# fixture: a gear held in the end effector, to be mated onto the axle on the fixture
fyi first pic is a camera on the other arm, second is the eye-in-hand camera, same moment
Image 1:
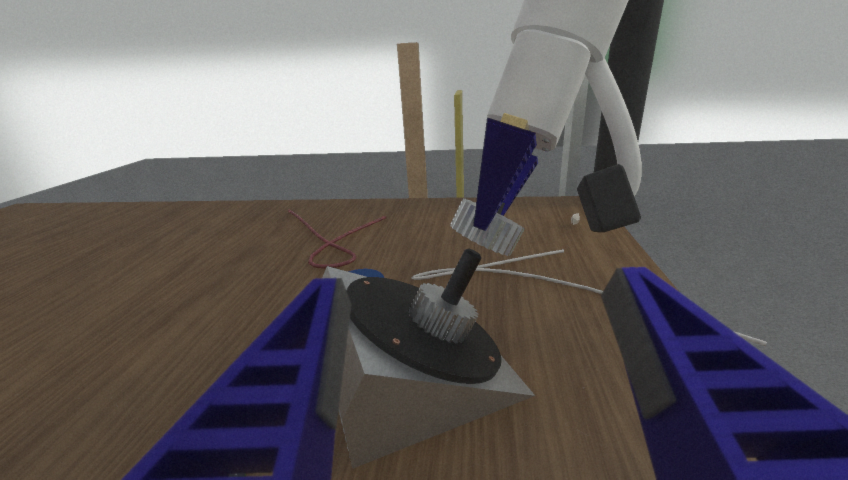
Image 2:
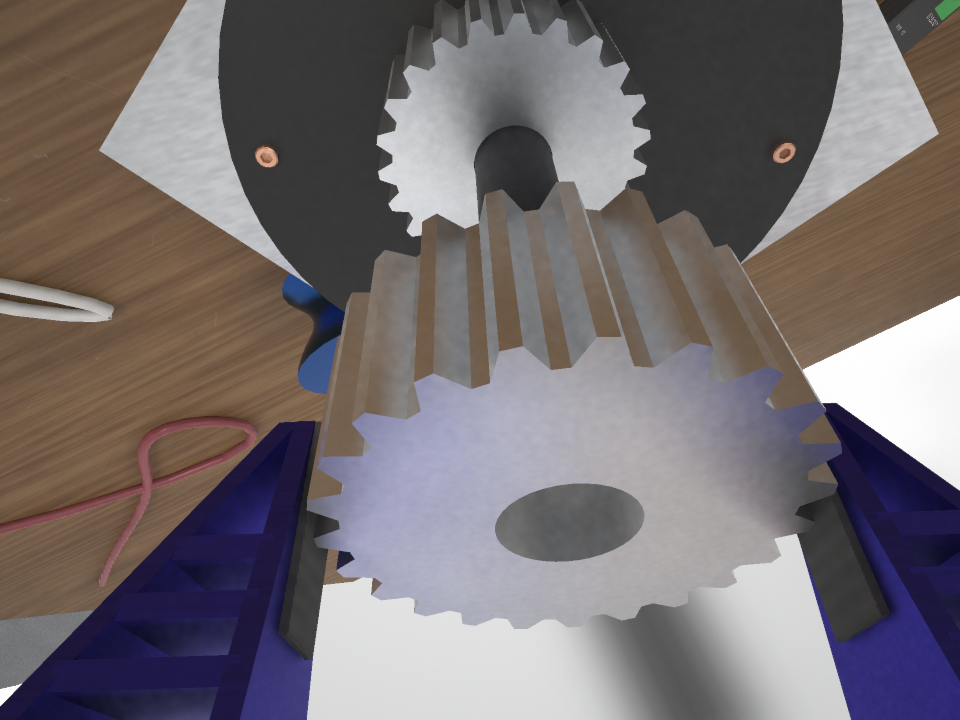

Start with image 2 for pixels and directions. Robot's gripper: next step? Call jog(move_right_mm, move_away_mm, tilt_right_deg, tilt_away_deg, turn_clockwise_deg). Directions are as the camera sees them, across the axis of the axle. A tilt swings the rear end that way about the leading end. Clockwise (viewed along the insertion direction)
jog(0.4, -0.2, 0, 0, 0)
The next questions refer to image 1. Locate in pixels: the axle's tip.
(474, 251)
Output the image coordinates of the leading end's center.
(480, 239)
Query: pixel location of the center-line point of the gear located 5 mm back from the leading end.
(483, 233)
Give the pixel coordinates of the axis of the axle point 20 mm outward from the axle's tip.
(486, 227)
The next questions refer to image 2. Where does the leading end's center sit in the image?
(543, 367)
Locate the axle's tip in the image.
(538, 313)
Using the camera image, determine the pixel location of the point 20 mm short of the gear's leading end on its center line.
(567, 516)
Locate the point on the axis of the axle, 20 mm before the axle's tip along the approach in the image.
(558, 433)
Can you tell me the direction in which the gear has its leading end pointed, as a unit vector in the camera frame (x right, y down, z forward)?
[-0.04, -0.70, 0.71]
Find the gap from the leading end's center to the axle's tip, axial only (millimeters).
10 mm
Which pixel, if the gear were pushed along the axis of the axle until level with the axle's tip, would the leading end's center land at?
(535, 314)
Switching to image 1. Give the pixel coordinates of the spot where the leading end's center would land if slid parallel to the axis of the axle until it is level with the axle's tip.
(474, 251)
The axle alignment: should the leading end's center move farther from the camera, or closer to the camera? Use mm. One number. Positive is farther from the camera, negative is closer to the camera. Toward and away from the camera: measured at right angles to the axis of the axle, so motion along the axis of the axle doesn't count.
0
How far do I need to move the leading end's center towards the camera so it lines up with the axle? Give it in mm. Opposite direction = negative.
0
